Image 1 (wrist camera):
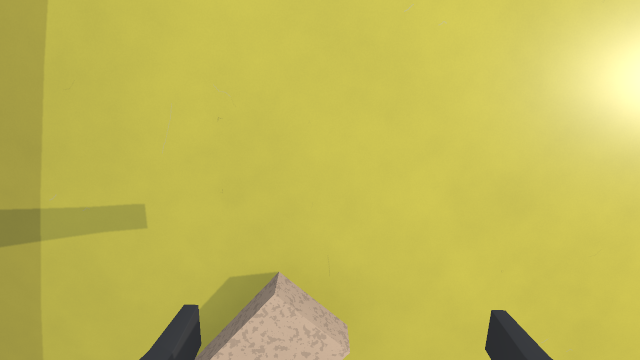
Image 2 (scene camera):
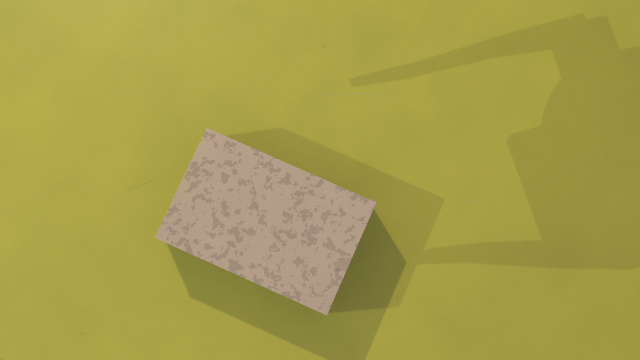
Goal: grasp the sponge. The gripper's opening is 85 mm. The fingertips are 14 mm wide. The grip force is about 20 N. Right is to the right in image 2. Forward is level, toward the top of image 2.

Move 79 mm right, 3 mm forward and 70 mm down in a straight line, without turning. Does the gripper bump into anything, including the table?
No
